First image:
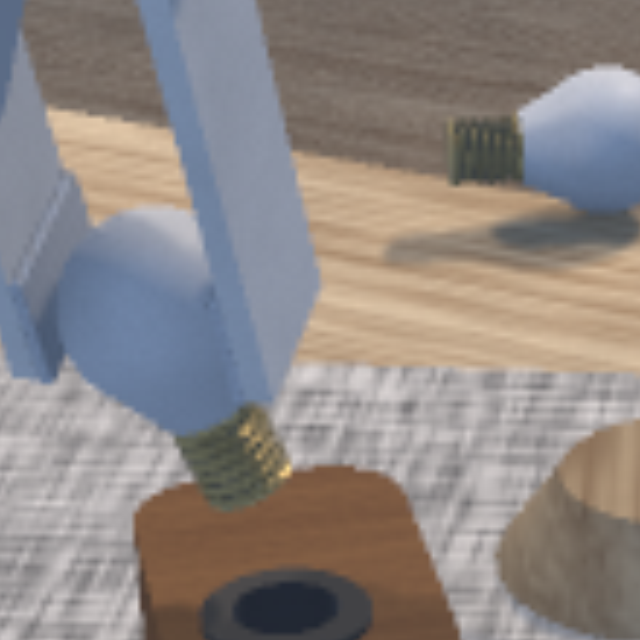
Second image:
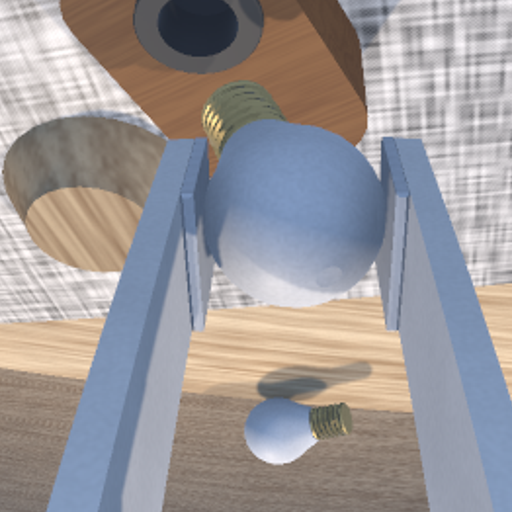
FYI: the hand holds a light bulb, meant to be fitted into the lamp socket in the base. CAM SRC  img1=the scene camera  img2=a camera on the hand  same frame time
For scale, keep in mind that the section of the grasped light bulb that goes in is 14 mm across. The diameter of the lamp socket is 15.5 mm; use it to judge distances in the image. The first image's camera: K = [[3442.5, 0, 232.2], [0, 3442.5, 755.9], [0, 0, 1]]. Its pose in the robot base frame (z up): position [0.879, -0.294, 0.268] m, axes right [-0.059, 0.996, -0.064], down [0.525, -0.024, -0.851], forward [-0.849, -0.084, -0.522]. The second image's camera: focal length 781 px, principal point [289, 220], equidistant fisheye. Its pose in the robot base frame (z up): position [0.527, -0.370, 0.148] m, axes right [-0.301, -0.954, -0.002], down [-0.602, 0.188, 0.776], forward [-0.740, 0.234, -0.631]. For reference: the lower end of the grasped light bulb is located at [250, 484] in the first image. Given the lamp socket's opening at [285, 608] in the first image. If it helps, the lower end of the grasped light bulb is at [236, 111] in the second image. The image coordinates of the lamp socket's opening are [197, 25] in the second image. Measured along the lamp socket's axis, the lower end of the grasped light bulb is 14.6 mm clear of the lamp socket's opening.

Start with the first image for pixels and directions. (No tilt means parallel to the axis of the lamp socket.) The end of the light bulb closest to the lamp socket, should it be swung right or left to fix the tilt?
It should be swung left.

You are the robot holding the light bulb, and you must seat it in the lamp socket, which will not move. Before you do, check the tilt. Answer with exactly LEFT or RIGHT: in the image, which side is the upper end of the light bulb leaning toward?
LEFT

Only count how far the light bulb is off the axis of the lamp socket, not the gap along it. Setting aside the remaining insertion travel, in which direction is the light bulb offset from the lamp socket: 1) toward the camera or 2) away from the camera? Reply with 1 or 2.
2

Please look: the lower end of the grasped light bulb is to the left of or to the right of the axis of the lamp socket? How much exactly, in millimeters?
3.8 mm left

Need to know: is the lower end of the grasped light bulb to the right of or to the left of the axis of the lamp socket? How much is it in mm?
3.8 mm left
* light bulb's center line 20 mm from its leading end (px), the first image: [190, 371]
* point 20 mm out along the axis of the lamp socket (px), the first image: [277, 484]
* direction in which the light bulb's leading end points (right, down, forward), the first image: [0.43, 0.76, 0.49]
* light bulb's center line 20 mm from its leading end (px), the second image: [271, 174]
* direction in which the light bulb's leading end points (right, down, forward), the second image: [-0.34, -0.63, 0.70]
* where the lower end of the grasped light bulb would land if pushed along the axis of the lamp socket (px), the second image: [240, 61]
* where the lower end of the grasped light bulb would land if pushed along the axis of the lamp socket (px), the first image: [257, 572]
